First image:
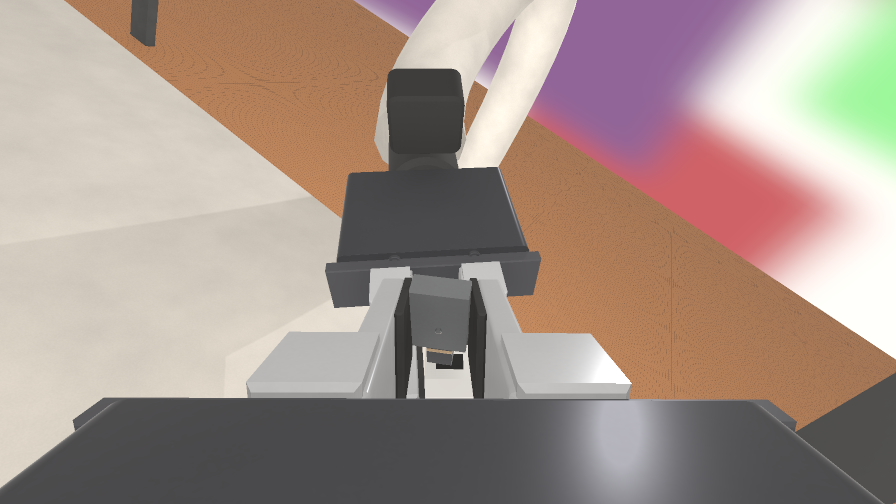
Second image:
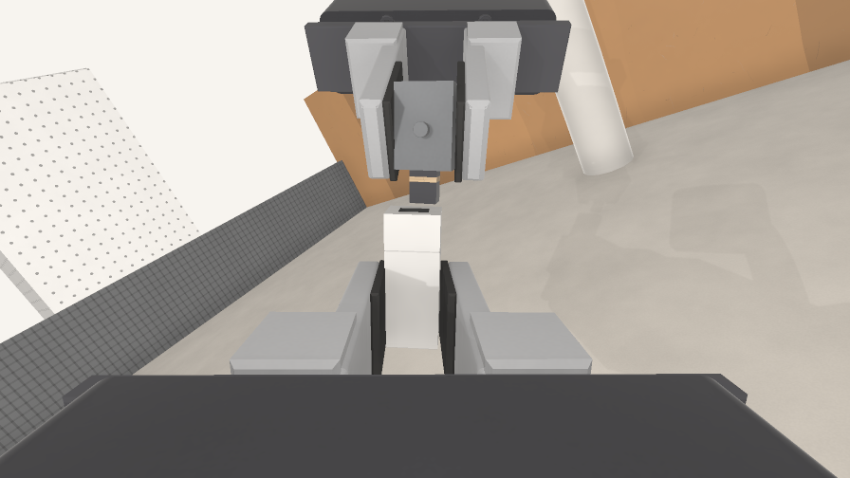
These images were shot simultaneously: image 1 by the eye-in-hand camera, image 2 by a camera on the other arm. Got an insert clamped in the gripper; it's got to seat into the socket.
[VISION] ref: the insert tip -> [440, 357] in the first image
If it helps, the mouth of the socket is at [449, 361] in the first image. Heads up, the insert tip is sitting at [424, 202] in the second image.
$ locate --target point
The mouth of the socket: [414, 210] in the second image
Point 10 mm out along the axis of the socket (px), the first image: [450, 340]
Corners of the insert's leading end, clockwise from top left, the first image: [429, 349], [453, 352], [451, 365], [426, 362]
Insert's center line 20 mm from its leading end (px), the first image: [440, 313]
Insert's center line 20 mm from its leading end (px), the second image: [425, 125]
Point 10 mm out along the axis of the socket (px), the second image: [414, 172]
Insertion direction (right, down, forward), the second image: [-0.01, 0.97, 0.26]
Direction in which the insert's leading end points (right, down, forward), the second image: [-0.01, 0.97, 0.25]
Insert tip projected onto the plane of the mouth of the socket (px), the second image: [424, 210]
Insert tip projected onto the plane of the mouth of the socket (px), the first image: [440, 361]
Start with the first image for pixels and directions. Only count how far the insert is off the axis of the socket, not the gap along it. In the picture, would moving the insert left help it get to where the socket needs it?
No
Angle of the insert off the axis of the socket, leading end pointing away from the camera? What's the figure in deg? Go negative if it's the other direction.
1
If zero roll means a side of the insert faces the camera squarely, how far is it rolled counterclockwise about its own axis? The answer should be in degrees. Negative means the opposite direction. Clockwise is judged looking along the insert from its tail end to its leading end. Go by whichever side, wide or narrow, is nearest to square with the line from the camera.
-9
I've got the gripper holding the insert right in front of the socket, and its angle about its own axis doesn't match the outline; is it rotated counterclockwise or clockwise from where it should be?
It's rotated 9° clockwise from where it should be.
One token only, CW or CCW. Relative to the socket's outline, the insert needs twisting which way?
CCW
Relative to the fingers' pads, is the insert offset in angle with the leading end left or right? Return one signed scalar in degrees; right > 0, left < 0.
0
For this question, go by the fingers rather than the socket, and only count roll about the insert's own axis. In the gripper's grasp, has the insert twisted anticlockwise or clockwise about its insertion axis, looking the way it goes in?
Clockwise
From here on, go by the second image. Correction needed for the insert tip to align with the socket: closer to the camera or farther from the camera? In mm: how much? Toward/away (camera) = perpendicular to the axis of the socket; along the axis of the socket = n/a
0 mm
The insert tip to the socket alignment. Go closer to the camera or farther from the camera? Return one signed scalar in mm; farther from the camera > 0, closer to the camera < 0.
0
